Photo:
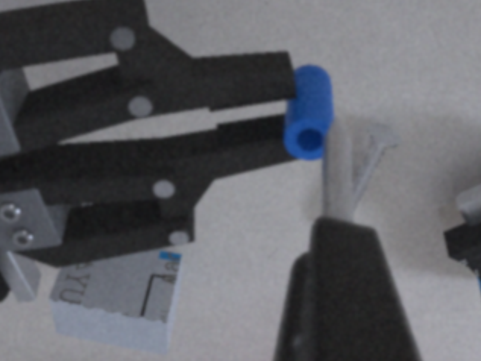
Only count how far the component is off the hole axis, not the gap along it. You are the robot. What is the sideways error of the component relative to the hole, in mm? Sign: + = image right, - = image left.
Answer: +5.3 mm
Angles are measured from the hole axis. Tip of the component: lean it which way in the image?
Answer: Left
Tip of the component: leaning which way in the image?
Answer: Right
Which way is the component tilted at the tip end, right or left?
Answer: Right
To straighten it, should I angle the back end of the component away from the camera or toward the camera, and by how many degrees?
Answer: Toward the camera, 5 degrees
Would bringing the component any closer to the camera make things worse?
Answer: Yes
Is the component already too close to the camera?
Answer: Yes
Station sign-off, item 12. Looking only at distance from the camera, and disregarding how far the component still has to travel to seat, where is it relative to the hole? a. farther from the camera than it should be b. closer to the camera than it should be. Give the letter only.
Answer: b
